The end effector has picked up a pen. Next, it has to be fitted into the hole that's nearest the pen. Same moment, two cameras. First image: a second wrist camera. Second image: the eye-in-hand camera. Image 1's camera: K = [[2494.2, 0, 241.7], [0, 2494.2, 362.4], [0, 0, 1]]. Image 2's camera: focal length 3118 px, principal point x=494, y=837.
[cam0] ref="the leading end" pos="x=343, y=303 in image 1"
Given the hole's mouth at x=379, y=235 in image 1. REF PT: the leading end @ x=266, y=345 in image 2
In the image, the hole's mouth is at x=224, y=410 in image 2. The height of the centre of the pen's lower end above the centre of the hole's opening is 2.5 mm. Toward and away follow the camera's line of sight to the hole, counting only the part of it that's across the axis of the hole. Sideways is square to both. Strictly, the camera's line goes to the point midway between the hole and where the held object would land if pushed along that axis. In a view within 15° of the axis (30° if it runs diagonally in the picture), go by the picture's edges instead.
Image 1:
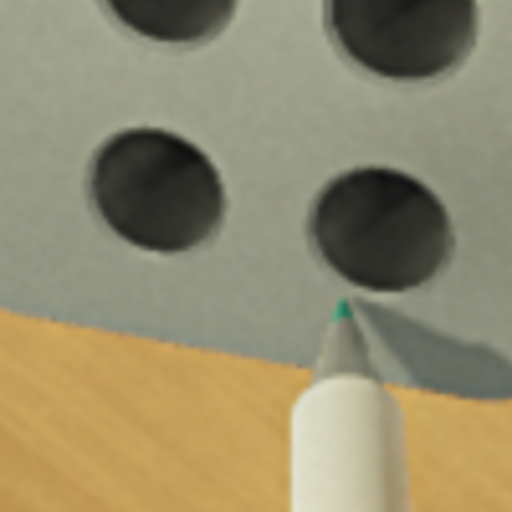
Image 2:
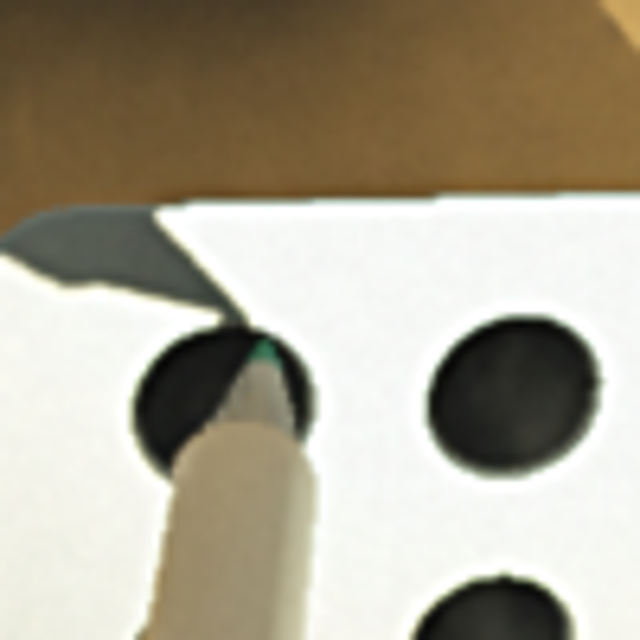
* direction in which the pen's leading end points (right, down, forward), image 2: [0.00, -0.56, 0.83]
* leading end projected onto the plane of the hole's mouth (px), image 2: x=259, y=329
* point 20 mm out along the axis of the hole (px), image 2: x=281, y=552

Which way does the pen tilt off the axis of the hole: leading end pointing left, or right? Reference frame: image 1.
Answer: left

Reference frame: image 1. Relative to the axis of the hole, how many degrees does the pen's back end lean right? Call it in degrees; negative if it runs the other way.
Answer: 14
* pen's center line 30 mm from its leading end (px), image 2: x=235, y=565

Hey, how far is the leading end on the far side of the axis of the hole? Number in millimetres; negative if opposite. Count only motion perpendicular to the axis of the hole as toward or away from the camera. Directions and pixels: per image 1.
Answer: 6

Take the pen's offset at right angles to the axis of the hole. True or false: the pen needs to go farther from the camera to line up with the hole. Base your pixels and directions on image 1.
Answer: False
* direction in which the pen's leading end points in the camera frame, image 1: [0.02, -0.50, 0.86]
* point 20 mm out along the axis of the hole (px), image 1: x=324, y=343
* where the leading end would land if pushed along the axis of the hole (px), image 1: x=349, y=290
